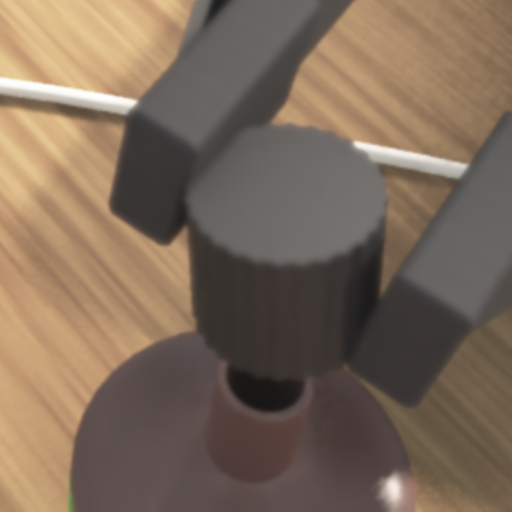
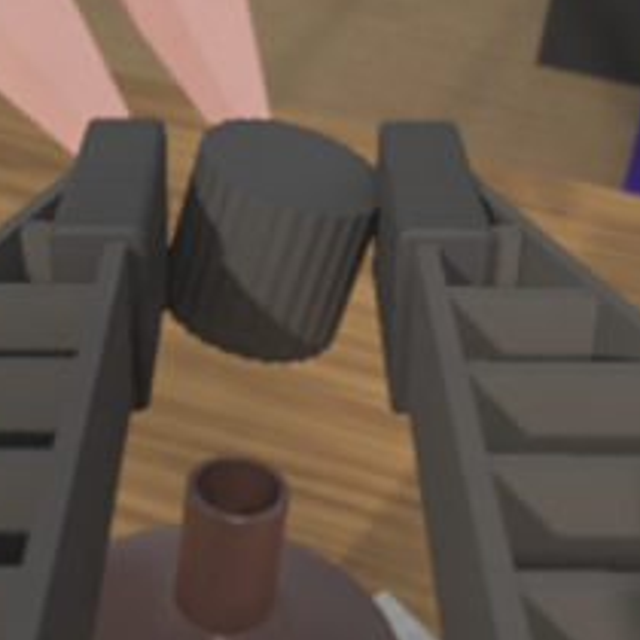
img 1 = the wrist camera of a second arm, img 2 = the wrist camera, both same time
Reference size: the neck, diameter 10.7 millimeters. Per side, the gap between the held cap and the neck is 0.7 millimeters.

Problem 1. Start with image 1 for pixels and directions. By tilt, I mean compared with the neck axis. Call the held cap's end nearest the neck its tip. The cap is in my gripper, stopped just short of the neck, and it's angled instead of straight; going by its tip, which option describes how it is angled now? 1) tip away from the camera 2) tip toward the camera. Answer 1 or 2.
2
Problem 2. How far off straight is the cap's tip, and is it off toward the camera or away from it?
4.6°, toward the camera
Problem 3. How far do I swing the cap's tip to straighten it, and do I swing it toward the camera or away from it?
4.6°, away from the camera
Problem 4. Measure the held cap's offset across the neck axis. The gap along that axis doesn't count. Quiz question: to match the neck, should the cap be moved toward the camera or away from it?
Away from it
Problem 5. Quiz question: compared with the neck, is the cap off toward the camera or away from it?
Toward it
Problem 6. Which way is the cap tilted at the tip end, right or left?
Right
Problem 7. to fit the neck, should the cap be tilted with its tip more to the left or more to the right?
left
